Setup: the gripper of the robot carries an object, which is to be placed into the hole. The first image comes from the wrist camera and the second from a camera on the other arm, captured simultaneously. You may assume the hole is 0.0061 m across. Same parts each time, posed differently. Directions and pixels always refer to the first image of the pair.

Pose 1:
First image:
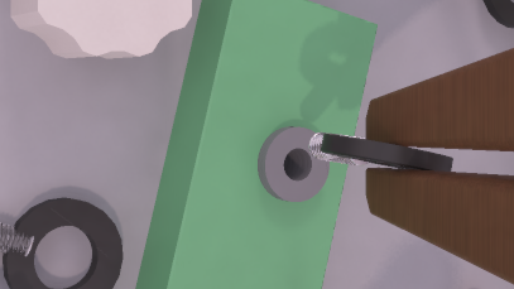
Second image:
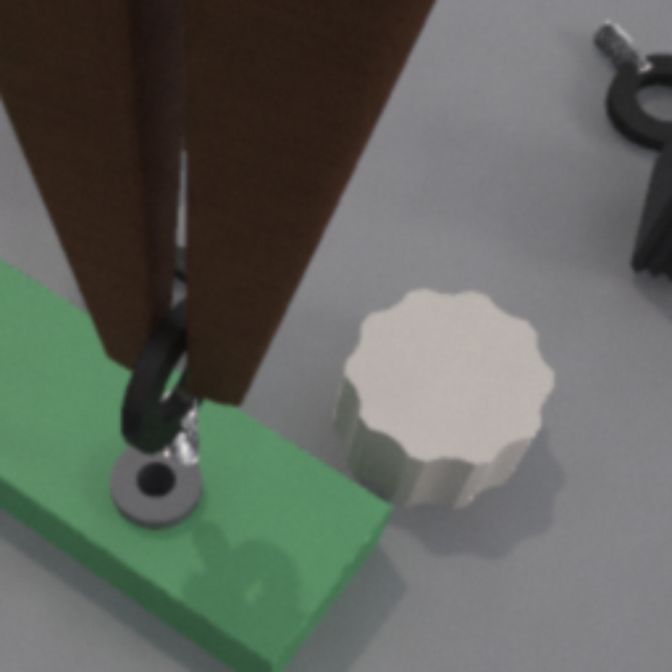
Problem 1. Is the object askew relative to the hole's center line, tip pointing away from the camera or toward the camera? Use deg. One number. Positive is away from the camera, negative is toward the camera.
-1
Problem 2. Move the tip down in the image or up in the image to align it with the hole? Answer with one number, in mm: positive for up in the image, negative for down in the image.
-4
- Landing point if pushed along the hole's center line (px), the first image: [293, 143]

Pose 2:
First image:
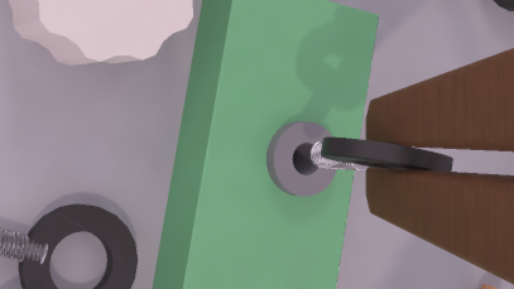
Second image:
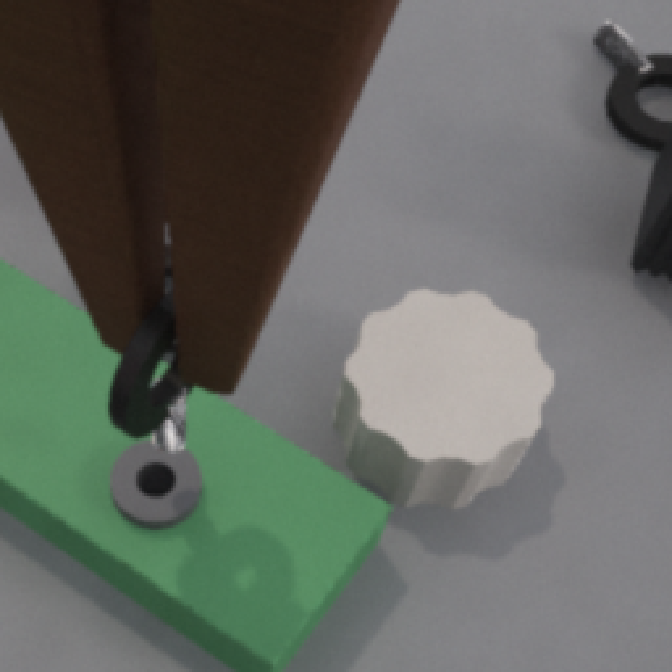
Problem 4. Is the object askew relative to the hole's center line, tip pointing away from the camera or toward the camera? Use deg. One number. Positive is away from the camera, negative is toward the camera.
0
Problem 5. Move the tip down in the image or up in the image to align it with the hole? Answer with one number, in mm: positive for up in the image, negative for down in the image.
-1
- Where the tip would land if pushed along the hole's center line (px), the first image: [295, 152]

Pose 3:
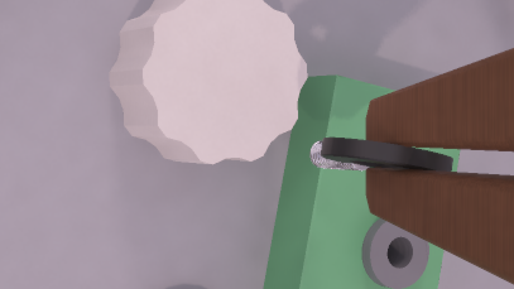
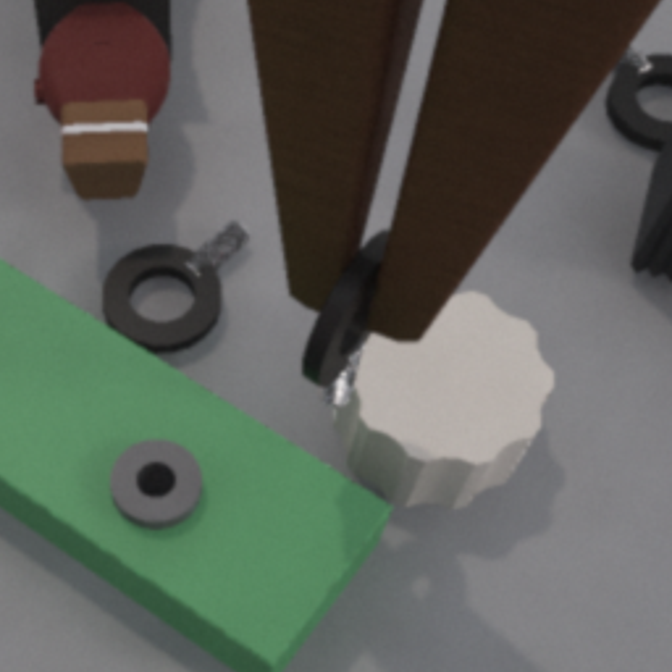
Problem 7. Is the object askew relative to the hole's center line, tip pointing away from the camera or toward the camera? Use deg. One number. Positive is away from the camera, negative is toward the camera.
0
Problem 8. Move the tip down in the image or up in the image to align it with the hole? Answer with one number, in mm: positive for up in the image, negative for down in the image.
-16
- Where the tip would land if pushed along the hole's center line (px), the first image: [304, 153]

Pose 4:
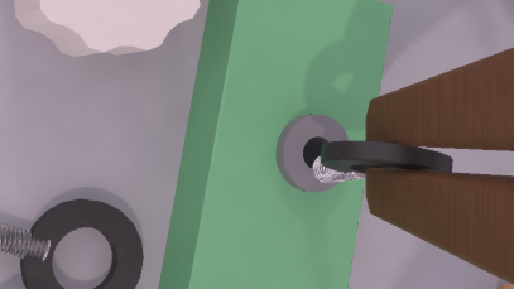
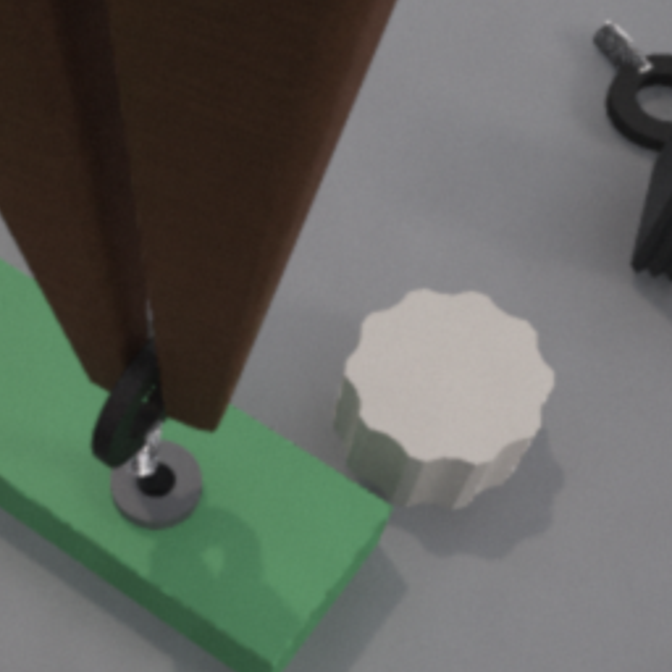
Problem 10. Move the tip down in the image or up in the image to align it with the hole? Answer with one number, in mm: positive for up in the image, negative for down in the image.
3
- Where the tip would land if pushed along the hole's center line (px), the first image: [316, 168]
